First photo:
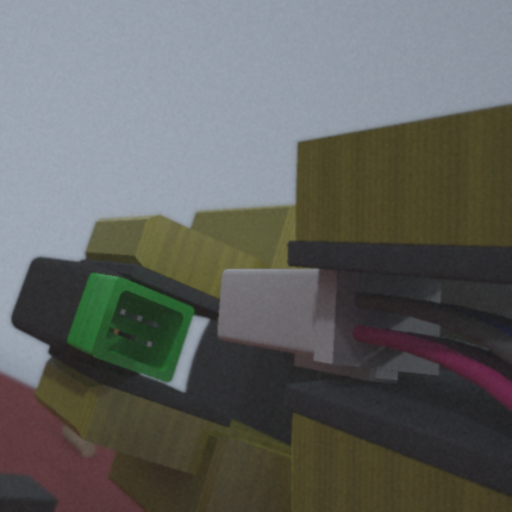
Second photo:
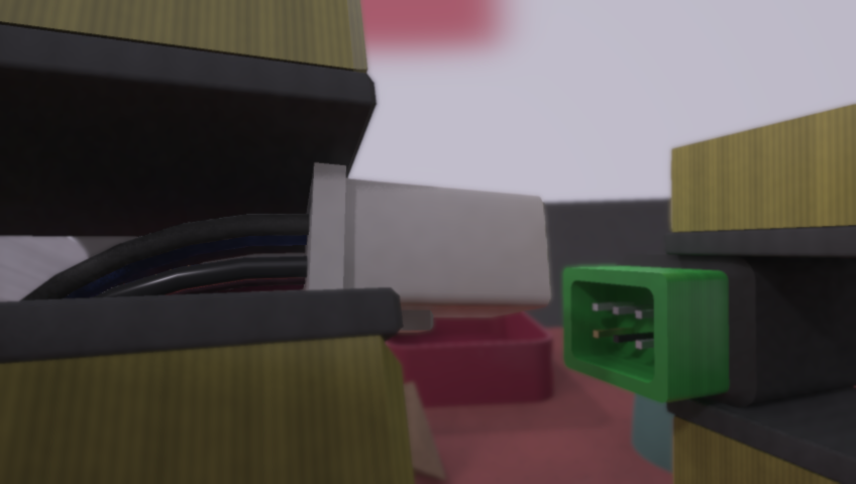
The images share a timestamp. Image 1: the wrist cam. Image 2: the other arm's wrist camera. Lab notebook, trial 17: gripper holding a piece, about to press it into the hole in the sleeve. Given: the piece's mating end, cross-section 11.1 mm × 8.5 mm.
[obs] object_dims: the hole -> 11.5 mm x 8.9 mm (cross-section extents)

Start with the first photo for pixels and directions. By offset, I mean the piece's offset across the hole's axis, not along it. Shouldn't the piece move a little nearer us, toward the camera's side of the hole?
Yes
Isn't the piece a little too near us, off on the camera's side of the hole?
No
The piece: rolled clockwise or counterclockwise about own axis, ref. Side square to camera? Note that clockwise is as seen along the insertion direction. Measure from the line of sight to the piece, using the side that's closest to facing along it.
clockwise
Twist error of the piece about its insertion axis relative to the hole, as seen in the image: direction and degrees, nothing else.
counterclockwise 13°
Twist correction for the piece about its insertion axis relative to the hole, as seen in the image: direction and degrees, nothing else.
clockwise 13°
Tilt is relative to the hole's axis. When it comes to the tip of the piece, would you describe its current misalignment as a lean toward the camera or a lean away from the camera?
Away
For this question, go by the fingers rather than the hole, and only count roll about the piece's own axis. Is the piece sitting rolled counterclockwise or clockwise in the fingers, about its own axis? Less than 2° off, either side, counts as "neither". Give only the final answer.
clockwise
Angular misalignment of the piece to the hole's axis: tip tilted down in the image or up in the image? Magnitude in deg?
down, 4°
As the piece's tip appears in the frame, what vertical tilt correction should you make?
Tip tilted up
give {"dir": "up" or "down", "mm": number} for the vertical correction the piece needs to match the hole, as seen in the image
{"dir": "down", "mm": 6.4}
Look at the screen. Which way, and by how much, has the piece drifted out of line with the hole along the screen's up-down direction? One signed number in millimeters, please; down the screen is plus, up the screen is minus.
-6.4 mm
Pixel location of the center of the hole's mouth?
(144, 331)
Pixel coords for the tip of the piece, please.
(256, 308)
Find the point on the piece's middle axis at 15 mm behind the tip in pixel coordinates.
(369, 318)
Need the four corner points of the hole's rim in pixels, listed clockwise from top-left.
(122, 288), (185, 314), (166, 372), (101, 348)
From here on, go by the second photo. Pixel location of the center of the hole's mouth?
(607, 326)
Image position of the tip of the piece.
(514, 262)
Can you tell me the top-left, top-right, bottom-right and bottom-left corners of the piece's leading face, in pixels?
(484, 230), (545, 192), (554, 306), (488, 318)
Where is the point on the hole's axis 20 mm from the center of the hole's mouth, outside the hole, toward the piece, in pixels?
(428, 341)
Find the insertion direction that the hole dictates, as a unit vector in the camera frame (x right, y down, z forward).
[0.94, 0.00, 0.35]
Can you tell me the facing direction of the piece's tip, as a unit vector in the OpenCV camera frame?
[0.96, 0.05, 0.27]
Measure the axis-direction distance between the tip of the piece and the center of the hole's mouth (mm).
13.9 mm
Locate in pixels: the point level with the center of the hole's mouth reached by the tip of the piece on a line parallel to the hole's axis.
(641, 259)
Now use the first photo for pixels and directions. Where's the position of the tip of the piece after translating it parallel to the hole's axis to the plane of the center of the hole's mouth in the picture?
(183, 295)
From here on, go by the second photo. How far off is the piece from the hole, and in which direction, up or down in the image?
6.3 mm up
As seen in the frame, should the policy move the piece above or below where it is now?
Below
